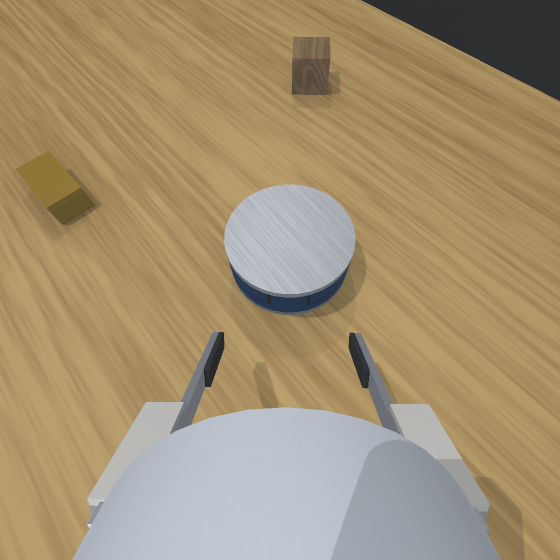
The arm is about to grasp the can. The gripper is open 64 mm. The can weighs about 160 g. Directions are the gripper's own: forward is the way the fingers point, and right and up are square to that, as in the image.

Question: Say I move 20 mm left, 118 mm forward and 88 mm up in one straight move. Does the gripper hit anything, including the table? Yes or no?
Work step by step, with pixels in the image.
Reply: Path of the gripper's tip: (286, 339) to (260, 163)
Height above the table: 47 mm to 26 mm
After 67 mm, a finger hits the can at (323, 248).
Answer: Yes
